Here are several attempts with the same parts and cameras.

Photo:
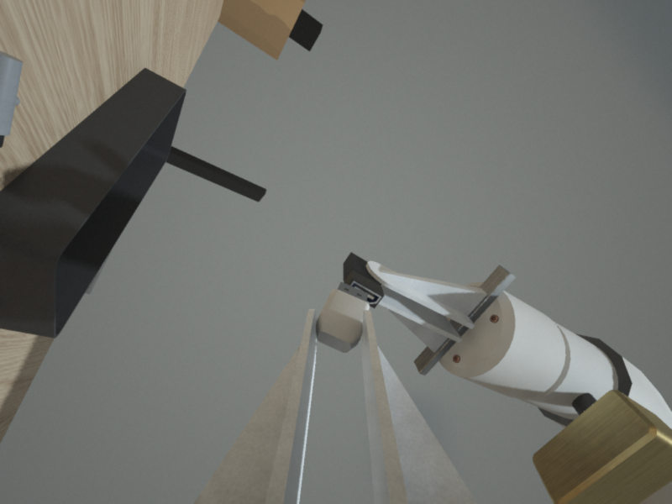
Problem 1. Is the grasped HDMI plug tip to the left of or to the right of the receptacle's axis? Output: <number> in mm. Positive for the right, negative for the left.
-5
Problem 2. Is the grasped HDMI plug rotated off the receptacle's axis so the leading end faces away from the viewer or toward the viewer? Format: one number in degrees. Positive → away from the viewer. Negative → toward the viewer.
-4
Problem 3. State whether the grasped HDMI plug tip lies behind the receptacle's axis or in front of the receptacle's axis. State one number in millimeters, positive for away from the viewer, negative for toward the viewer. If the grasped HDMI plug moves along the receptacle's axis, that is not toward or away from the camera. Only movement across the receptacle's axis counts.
-4
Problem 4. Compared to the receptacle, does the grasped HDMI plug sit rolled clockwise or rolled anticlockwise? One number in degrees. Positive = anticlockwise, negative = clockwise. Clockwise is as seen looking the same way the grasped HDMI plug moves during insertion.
12

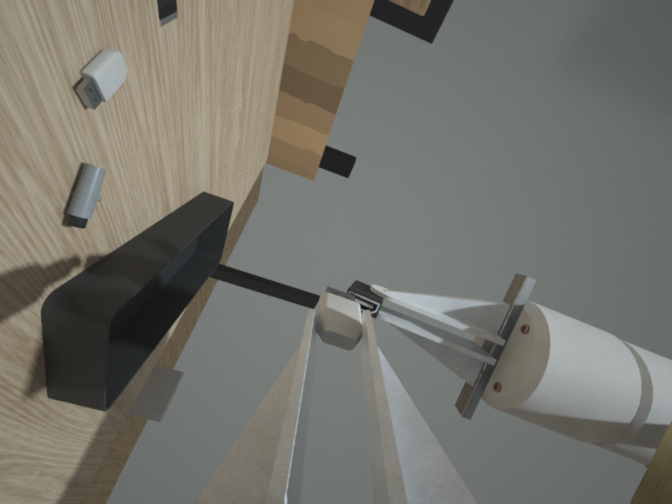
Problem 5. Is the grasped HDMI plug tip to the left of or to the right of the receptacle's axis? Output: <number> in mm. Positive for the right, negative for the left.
-10
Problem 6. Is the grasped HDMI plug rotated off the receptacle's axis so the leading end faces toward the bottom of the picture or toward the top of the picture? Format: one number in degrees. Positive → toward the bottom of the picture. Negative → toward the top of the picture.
-19
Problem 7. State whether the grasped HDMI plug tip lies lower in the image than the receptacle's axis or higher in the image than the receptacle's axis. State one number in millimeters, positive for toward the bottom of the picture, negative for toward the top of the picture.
-5
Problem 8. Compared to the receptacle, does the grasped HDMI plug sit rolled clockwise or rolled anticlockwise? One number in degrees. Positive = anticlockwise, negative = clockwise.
-1

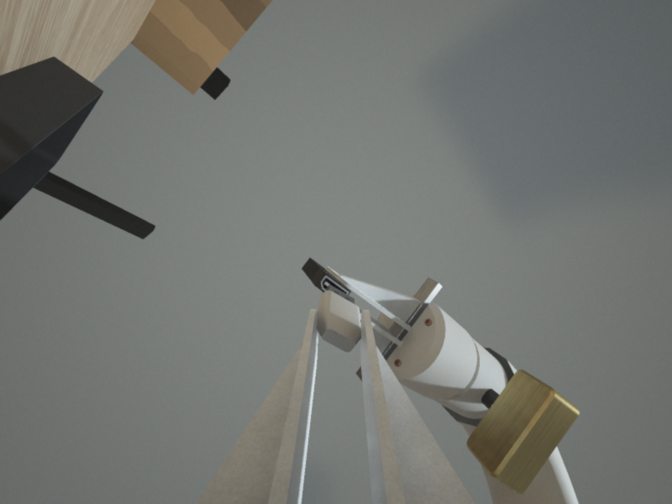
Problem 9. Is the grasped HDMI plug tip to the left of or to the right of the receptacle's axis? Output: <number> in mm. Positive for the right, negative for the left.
0
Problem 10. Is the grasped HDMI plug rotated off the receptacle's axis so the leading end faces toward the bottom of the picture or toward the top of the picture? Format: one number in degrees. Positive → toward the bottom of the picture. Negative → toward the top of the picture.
-9
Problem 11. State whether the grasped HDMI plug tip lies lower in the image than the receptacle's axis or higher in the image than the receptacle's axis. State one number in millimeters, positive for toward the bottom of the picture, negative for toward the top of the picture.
0
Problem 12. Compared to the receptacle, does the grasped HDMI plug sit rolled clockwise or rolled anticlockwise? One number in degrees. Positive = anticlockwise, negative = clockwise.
9
